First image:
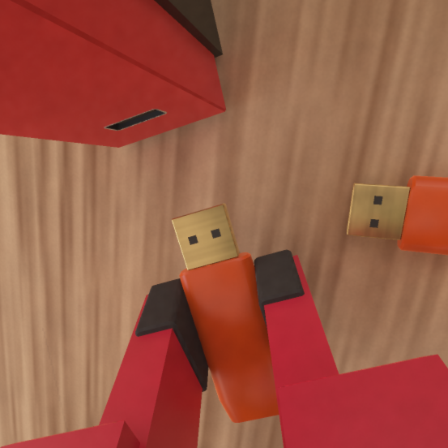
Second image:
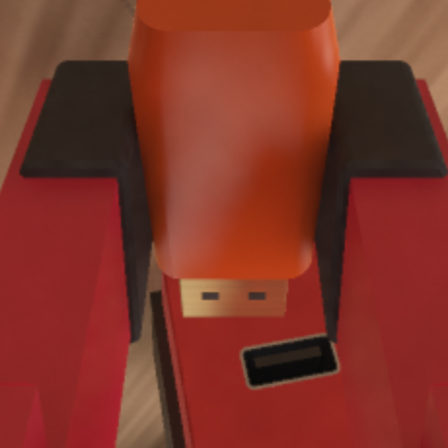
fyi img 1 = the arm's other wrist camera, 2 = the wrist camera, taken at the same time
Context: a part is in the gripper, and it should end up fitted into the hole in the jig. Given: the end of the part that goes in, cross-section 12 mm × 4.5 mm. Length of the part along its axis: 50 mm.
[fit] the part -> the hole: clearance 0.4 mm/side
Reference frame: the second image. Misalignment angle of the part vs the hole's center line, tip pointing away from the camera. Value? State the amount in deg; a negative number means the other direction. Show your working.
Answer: If it were straight, the part would be seen about 26° from end-on
It's seen about 25° from end-on
Its rear end leans 26 - 25 = 1° closer to the camera, so its tip points farther from the camera
Final answer: 1
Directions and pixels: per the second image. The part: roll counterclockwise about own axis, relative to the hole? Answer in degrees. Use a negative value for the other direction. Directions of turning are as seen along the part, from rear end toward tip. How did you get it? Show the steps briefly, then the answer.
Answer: Across its tip, its midline runs from (183, 299) to (283, 299)
Matched to the hole, that would run from (184, 309) to (282, 290)
So it's rolled about 12° clockwise
Final answer: -12
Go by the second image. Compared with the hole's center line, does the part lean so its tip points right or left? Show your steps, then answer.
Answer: Tip at (233, 299)
50 mm back along its center line: (233, 3)
If it were straight, that would be at (264, 2)
The difference has a component of 29.4 px left
At about 13.2 px/mm, that's 29.4 / 13.2 = 2.2 mm
Its rear end leans asin(2.2 / 50) = 3° that way, so its tip points right
Final answer: right
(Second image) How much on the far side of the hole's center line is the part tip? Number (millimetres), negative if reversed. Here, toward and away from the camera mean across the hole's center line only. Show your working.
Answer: The second image: tip at (233, 299), hole at (290, 360)
The first image: tip at (198, 210), hole at (135, 120)
Let g be the gap along the axis, d the offset away from the second image's camera, and s the offset to the right in the second image
s ≈ -8.5 mm
In the second image it looks 4.8 mm out along the axis: 0.39 g + 0.92 d + 0.08 s = 4.8
In the first image it looks 20.4 mm out along the axis: 0.97 g + 0.25 d + 0.03 s = 20.4
Solving: g = 22.2 mm, d = -3.4 mm
Final answer: -3.4
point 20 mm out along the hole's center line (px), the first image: (160, 210)
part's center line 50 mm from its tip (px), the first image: (258, 409)
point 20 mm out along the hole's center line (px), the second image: (305, 296)
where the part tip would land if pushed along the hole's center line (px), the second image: (226, 371)
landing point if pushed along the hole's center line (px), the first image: (172, 107)
